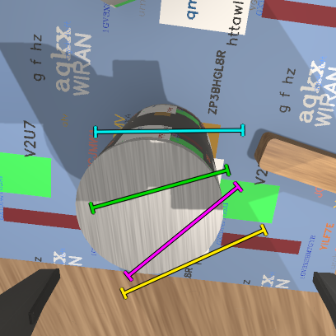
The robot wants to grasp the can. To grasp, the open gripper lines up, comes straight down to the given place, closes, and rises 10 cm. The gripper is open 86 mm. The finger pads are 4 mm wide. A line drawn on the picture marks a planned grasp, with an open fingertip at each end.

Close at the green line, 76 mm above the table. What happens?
It's held firmly, and lifts cleanly.
